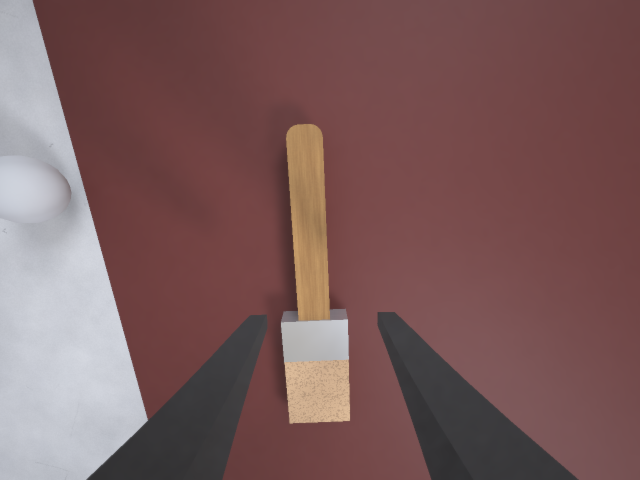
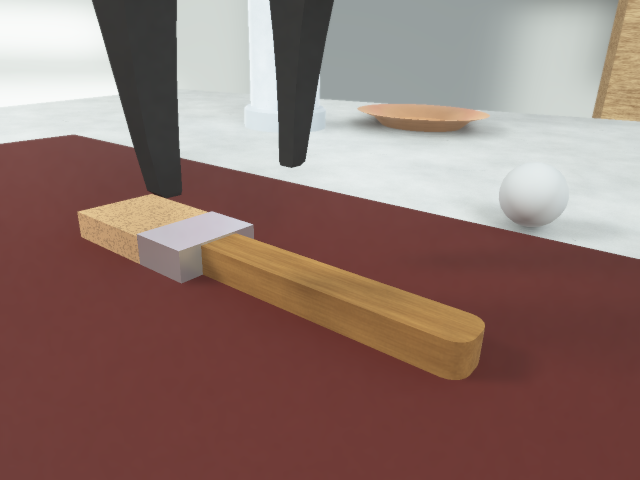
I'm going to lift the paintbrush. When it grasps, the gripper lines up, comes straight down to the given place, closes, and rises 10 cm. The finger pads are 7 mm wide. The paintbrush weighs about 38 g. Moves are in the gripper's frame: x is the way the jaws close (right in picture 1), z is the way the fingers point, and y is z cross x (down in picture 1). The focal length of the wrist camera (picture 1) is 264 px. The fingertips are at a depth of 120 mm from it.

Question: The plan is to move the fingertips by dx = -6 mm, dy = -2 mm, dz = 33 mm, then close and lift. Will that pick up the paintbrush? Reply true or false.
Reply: true

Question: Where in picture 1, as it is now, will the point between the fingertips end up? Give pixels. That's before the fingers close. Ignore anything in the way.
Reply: [311, 286]

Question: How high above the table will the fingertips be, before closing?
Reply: 8 mm
